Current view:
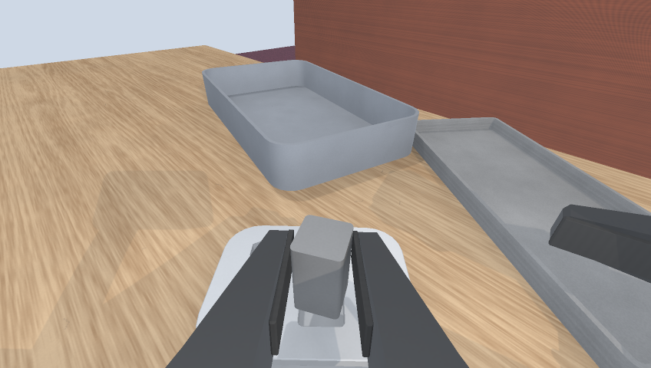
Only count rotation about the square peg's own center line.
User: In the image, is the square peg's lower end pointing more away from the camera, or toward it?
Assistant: away

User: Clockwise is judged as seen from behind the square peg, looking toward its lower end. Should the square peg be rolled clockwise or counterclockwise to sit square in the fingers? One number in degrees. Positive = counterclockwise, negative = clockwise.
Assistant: 15.3

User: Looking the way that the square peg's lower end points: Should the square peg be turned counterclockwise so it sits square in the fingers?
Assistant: yes
